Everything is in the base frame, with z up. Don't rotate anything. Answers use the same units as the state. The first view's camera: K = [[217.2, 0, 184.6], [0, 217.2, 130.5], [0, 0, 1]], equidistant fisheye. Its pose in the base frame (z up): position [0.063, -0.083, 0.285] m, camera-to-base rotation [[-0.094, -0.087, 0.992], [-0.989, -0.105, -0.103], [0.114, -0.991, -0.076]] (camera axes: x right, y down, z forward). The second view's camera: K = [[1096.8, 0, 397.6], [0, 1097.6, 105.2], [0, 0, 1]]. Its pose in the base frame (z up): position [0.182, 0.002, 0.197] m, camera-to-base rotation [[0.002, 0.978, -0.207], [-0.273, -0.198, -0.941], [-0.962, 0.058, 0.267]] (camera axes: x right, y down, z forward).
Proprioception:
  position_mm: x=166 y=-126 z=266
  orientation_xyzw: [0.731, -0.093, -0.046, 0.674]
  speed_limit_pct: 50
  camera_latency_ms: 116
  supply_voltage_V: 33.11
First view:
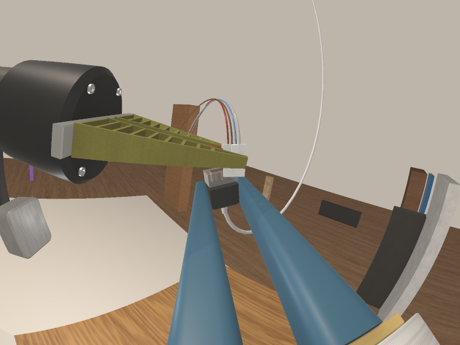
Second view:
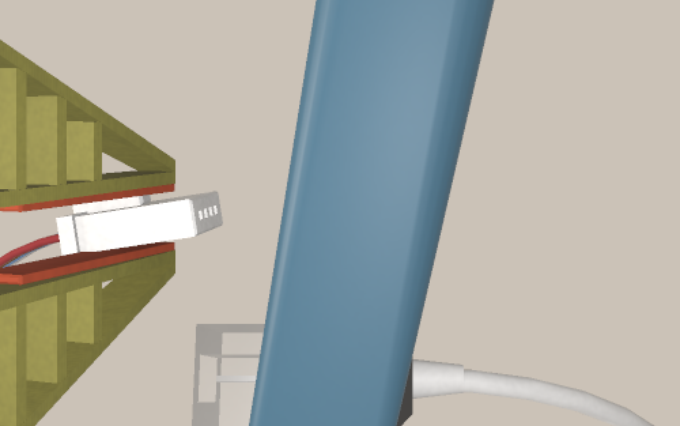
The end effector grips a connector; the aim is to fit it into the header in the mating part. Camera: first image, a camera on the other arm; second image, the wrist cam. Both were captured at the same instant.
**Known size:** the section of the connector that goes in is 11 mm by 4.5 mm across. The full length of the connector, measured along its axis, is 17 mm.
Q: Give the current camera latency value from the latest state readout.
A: 116 ms

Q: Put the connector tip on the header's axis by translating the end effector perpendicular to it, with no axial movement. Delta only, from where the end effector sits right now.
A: x=20 y=3 z=-1

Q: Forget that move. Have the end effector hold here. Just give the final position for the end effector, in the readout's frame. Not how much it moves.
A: x=166 y=-126 z=266
